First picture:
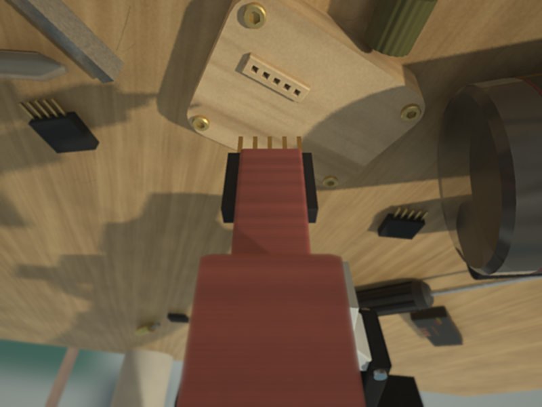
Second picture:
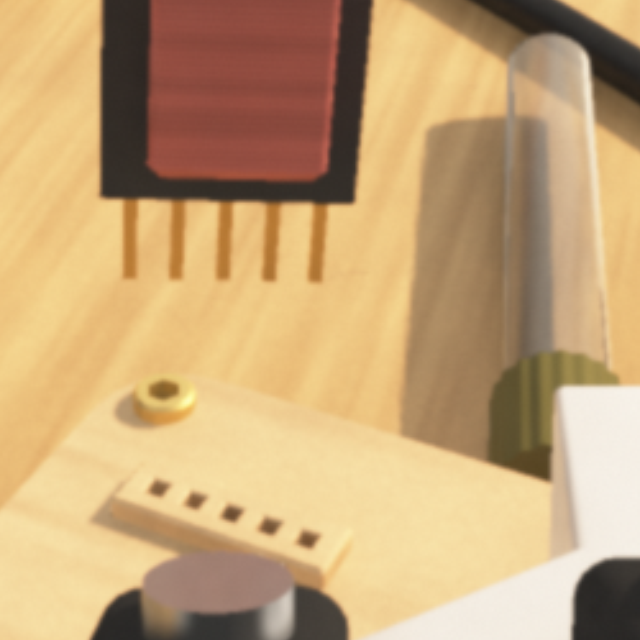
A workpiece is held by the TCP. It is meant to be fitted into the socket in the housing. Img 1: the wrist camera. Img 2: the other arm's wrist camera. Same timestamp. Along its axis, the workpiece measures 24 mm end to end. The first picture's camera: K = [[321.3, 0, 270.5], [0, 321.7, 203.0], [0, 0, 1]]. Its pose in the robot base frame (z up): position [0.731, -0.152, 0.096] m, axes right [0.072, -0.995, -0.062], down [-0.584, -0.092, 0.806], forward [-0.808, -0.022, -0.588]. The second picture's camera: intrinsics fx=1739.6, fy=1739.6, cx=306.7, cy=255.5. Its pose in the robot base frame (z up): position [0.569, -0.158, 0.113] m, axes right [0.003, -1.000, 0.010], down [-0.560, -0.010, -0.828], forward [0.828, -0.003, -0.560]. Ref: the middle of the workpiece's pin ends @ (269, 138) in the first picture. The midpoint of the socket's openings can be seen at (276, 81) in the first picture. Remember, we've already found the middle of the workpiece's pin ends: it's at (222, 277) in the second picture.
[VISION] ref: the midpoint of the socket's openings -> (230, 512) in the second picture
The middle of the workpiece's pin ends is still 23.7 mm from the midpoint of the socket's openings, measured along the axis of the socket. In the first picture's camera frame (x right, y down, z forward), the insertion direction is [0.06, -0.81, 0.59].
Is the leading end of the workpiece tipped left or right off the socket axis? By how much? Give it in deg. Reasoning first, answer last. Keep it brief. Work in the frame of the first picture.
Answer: Leading end at (269, 138)
10 mm back along its center line: (269, 166)
If it were straight, that would be at (267, 168)
The difference has a component of 2.5 px right
At about 4.48 px/mm, that's 2.5 / 4.48 = 0.6 mm
Its tail end leans asin(0.6 / 10) = 3° that way, so its leading end points left
So: 3° left
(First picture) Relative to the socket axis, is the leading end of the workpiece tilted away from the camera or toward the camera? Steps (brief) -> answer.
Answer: If it were straight, the workpiece would be seen about 43° from end-on
It's seen about 39° from end-on
Its tail end leans 43 - 39 = 4° toward the camera, so its leading end points away from the camera
So: Away
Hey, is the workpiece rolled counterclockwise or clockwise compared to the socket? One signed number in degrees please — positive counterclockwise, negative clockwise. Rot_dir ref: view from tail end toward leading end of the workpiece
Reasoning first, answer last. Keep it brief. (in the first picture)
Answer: Across its leading end, its midline runs from (238, 138) to (300, 138)
Matched to the socket, that would run from (241, 125) to (295, 150)
So it's rolled about 30° counterclockwise
So: 30
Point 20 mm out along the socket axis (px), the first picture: (271, 128)
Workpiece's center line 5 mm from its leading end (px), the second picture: (225, 219)
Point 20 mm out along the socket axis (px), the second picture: (226, 317)
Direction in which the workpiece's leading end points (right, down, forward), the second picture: [-0.07, 0.86, 0.50]
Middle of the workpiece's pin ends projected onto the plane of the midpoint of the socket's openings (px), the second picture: (227, 511)
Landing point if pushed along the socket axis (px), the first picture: (275, 81)
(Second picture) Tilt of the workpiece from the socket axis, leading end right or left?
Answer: Left
